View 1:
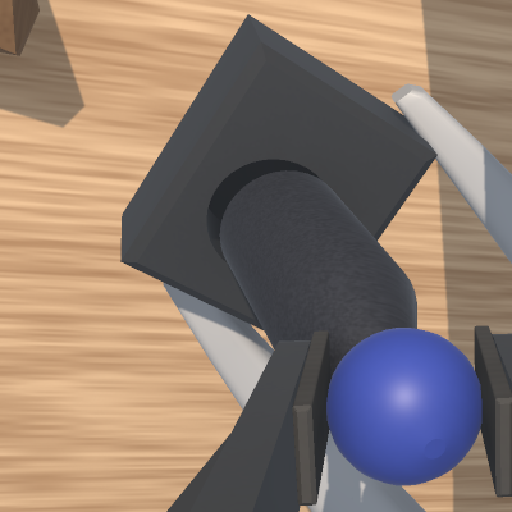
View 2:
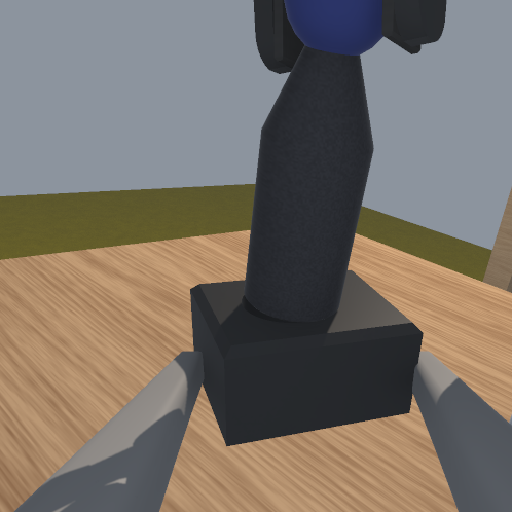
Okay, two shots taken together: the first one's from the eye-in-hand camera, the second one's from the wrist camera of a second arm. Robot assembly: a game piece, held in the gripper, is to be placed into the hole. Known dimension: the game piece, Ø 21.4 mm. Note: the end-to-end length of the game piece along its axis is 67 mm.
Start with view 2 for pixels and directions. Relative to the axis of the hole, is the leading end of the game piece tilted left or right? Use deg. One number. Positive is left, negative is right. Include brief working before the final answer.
Leading end at [291, 298]
50 mm back along its center line: [333, 42]
If it were straight, that would be at [301, 37]
The difference has a component of 31.4 px right
At about 5.73 px/mm, that's 31.4 / 5.73 = 5.5 mm
Its back end leans asin(5.5 / 50) = 6° that way, so its leading end points left
=> 6
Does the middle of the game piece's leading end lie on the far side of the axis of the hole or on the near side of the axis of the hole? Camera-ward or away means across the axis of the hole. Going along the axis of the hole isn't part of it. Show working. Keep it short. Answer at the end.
View 2: leading end at [291, 298], hole at [289, 301]
View 1: leading end at [283, 229], hole at [272, 220]
Let g be the gap along the axis, d the offset away from view 2's camera, and s the offset to the right in view 2
s ≈ 0.5 mm
In view 2 it looks 0.8 mm out along the axis: 0.91 g + 0.41 d = 0.8
In view 1 it looks 2.0 mm out along the axis: 0.4 g - 0.85 d - 0.35 s = 2.0
Solving: g = 1.7 mm, d = -1.8 mm
=> Near side
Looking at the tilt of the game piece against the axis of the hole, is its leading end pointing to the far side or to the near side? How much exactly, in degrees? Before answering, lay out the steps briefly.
If it were straight, the game piece would be seen about 66° from end-on
It's seen about 62° from end-on
Its back end leans 66 - 62 = 4° to the near side, so its leading end points to the far side
=> 4 deg to the far side
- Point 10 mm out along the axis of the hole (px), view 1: [279, 244]
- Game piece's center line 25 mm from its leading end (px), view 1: [327, 293]
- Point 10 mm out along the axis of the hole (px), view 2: [290, 259]
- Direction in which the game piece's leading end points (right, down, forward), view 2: [-0.15, 0.81, 0.57]
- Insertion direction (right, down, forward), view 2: [-0.04, 0.86, 0.51]
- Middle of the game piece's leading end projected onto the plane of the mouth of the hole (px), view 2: [291, 305]
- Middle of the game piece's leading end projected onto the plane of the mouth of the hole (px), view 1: [281, 226]
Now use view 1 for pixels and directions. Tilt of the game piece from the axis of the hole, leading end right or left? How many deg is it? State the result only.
8 deg left
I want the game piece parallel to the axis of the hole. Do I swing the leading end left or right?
Right
